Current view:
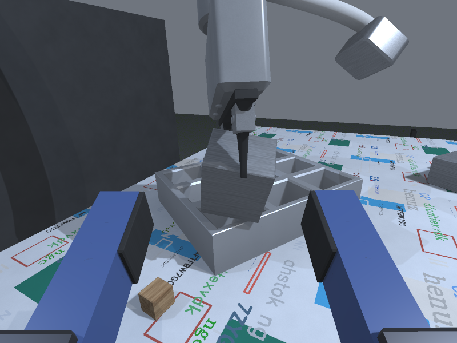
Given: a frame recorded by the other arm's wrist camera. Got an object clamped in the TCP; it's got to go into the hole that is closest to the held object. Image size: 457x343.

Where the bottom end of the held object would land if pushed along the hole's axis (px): [233, 211]
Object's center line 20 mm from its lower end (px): [235, 185]
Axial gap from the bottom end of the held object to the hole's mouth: 13.4 mm
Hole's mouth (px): [231, 207]
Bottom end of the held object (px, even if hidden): [232, 199]
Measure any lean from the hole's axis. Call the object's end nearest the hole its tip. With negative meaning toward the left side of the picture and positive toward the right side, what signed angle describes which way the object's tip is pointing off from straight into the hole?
-7°
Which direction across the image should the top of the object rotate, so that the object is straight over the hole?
Left
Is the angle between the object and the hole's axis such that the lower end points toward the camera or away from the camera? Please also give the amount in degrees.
28° away
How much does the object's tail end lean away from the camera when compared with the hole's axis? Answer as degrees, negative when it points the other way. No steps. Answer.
-28
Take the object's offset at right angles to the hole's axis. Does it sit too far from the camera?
No.
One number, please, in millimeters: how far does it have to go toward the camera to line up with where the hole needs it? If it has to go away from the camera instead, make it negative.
-7.3 mm
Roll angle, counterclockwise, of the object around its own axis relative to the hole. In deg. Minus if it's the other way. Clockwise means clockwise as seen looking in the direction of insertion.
-39
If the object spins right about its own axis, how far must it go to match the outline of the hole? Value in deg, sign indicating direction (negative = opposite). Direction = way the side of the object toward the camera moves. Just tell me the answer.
39
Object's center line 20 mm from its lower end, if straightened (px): [231, 178]
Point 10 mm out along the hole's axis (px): [231, 198]
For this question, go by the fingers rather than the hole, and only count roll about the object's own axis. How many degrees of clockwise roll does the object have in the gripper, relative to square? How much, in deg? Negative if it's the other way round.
13
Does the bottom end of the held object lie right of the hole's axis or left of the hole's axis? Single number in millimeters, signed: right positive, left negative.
1.2
